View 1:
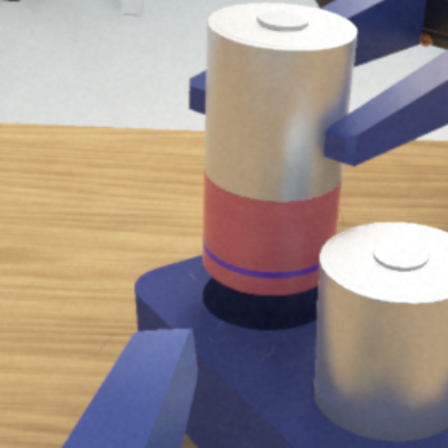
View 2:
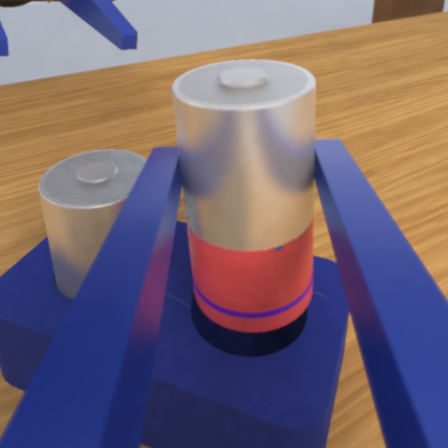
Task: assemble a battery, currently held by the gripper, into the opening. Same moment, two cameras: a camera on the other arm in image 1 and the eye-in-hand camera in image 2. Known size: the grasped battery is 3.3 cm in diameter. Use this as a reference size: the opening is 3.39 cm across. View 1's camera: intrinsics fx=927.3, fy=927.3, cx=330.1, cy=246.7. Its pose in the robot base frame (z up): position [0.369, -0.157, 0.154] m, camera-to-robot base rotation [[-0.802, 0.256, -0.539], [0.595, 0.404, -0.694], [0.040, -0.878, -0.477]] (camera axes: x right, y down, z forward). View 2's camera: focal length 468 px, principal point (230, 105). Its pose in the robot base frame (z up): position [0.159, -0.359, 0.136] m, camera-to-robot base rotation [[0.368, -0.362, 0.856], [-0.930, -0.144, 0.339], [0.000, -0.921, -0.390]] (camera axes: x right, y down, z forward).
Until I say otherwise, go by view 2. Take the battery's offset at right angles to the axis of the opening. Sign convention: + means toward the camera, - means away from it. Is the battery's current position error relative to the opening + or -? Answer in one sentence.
The error is +.
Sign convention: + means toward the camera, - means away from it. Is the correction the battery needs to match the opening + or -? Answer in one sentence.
The correction is -.
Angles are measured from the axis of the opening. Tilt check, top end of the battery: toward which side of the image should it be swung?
Right
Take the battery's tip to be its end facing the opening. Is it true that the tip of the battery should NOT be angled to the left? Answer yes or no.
no
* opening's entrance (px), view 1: (268, 293)
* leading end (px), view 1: (268, 260)
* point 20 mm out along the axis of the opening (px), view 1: (269, 224)
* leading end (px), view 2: (253, 284)
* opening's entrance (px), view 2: (248, 305)
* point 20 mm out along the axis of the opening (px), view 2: (249, 250)
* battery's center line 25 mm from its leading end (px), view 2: (249, 210)
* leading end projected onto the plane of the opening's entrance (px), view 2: (252, 308)
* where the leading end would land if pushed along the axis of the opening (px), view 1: (267, 290)
